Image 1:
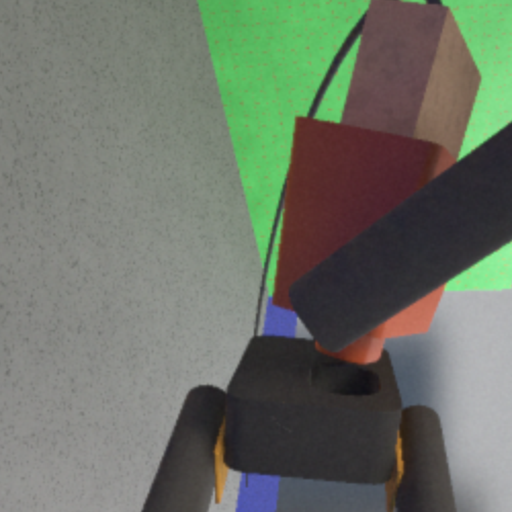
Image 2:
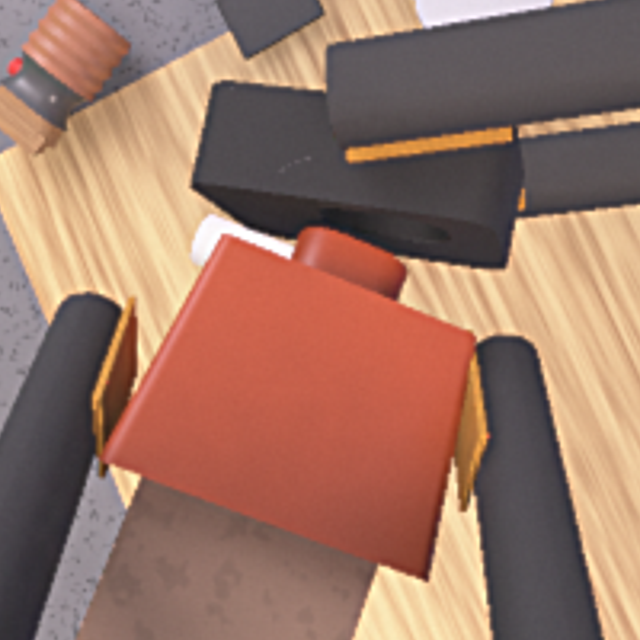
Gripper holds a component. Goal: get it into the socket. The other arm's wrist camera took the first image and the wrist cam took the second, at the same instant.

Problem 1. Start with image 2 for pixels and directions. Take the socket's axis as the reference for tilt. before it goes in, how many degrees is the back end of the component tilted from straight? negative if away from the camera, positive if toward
+7.3°
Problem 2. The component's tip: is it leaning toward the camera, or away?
away
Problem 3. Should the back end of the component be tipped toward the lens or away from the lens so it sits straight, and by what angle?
Away from the lens, 7.3°
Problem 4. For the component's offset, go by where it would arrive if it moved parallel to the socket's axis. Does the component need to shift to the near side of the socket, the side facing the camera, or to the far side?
near
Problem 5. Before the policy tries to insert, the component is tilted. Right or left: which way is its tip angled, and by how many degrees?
Right, 8.3 degrees
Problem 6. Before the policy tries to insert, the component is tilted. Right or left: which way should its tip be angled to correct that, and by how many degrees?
Left, 8.3 degrees
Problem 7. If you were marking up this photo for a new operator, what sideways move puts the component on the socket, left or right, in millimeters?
Right, 3 mm
